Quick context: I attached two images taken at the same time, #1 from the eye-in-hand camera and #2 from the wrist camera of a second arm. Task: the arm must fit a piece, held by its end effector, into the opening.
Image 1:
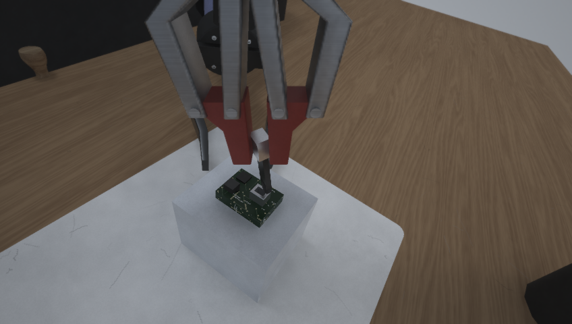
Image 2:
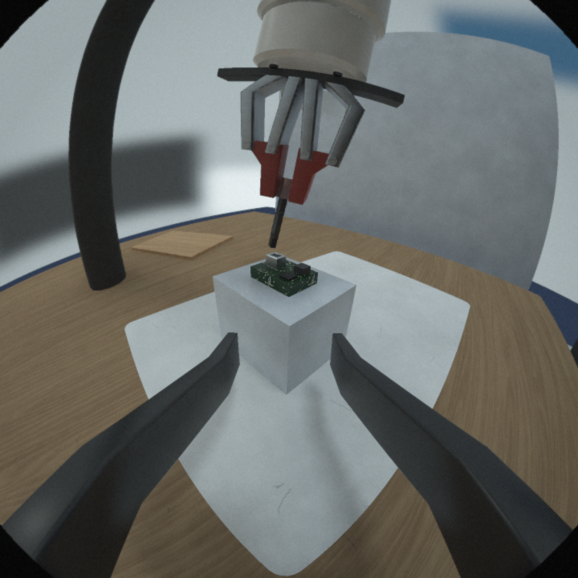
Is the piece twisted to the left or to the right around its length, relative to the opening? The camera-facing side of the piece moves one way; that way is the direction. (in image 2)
Left
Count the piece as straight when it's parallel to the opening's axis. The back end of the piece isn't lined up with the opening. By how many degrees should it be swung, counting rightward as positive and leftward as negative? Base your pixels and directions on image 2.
-11.9°
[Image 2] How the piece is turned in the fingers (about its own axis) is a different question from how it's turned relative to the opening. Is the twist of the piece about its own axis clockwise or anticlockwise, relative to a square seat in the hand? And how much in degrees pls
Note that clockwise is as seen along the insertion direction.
Can't tell exactly from this view: somewhere between 10.0° anticlockwise and 40.0° anticlockwise. I'd look again from closer, or from another side.
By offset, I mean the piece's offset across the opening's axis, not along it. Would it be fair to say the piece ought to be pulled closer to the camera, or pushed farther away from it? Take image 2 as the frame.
pulled
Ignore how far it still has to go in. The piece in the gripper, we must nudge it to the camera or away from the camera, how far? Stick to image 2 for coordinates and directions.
To the camera, 3.1 mm.
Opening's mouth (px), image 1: (260, 191)
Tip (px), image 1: (266, 189)
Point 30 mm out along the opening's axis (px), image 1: (266, 157)
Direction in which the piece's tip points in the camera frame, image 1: [0.02, 0.65, 0.76]
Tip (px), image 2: (271, 246)
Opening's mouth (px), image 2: (275, 255)
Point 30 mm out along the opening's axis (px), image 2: (276, 209)
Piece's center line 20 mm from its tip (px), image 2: (278, 217)
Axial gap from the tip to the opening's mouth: 4.8 mm
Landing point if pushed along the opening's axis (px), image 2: (271, 253)
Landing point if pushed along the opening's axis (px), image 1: (266, 194)
